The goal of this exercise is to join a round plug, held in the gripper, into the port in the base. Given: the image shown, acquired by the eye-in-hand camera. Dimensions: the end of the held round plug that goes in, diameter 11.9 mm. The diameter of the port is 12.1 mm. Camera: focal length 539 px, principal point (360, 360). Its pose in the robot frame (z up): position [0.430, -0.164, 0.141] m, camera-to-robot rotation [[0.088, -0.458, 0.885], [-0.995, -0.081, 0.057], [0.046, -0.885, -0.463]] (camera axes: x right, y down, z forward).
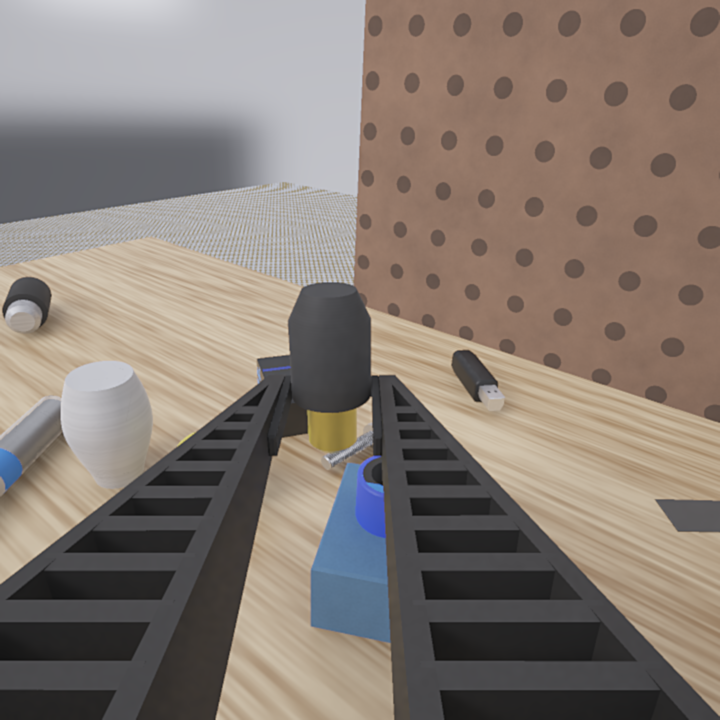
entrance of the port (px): (392, 474)

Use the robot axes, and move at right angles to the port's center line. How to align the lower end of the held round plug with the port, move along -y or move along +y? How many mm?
-y, 16 mm

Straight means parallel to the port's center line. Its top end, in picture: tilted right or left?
left

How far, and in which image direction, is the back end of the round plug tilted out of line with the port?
3.1° to the left
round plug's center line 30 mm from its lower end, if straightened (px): (336, 334)

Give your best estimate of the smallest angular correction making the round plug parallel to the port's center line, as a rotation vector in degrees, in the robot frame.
[3, -4, 0]

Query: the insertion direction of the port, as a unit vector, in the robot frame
[0.00, 0.00, -1.00]

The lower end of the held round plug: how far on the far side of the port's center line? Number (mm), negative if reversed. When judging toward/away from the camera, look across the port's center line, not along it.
-15

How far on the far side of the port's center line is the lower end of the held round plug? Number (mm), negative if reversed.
-15
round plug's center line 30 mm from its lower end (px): (329, 330)
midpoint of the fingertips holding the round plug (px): (332, 383)
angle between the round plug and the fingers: 90.0°

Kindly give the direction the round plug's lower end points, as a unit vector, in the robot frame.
[-0.06, -0.06, -1.00]
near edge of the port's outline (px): (392, 488)
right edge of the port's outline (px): (412, 475)
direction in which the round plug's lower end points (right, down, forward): [0.00, 0.92, 0.40]

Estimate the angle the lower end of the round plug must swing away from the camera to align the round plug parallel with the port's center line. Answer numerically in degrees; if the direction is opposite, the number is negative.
3.8
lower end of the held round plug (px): (333, 444)
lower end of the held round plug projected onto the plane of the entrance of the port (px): (331, 507)
